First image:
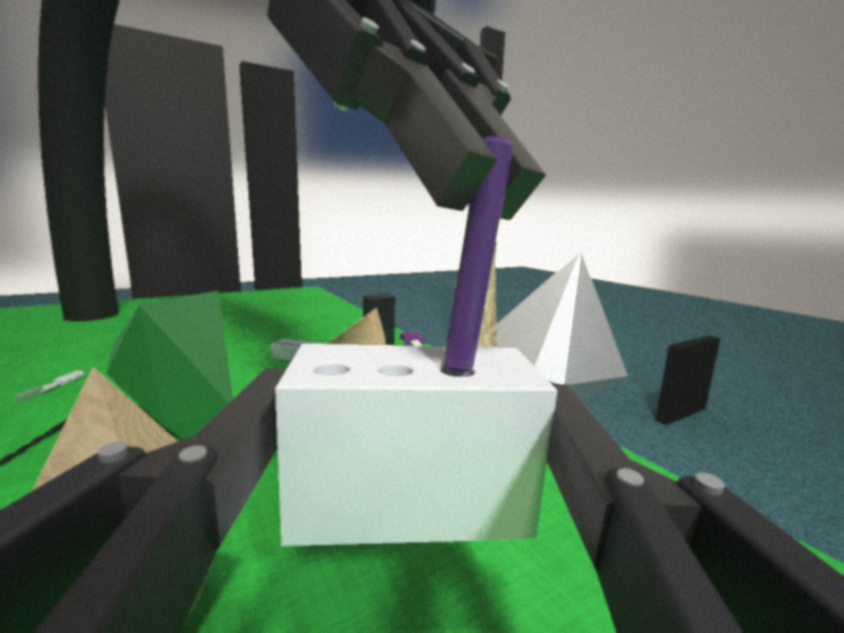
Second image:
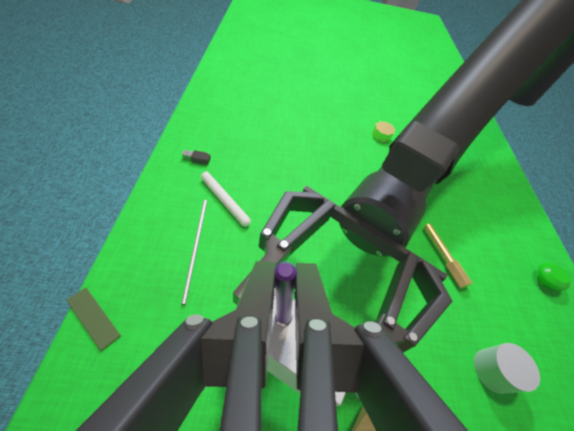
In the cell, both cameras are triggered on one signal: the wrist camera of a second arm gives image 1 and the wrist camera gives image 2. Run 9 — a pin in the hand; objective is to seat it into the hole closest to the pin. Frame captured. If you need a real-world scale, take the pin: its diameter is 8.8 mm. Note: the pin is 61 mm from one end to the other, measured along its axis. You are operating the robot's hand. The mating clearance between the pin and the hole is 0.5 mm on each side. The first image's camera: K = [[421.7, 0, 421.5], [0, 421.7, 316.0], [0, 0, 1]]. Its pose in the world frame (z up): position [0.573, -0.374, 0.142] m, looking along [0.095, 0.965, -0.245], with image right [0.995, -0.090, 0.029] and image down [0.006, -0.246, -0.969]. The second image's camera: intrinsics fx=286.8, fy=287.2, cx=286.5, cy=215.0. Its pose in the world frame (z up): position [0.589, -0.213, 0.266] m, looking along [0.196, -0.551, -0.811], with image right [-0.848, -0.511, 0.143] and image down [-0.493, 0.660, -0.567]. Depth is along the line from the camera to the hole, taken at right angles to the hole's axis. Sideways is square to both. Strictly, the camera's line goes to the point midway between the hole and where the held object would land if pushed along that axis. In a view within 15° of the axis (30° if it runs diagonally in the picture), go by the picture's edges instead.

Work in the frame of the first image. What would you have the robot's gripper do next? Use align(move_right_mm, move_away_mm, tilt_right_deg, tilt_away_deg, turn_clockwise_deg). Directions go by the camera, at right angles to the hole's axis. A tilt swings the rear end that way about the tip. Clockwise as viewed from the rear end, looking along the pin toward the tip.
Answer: align(-0.1, 0.1, -5, -3, 0)
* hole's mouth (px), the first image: (457, 370)
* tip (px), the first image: (457, 368)
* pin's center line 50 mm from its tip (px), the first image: (489, 183)
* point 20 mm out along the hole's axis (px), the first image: (462, 300)
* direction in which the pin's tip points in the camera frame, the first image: [-0.14, 0.97, 0.20]
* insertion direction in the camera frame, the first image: [-0.05, 0.97, 0.24]
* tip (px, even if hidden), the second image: (283, 317)
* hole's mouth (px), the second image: (283, 317)
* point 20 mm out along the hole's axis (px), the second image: (288, 306)
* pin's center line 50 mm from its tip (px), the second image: (285, 280)
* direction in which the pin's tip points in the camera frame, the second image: [-0.02, 0.60, 0.80]
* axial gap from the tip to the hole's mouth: 0.5 mm
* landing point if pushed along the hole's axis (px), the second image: (283, 317)
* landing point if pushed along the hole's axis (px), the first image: (457, 370)
